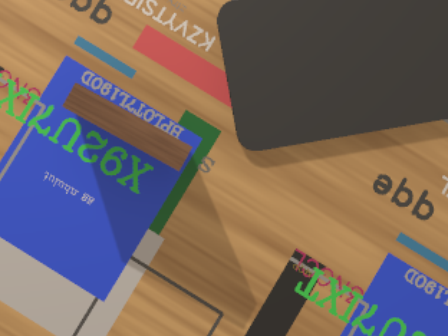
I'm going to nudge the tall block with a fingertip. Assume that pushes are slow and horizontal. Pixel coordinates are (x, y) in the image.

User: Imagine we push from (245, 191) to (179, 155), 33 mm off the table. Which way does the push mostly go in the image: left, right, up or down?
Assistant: left

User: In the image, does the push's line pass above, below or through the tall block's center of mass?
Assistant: Through it

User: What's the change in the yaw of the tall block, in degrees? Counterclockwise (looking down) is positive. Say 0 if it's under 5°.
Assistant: 0
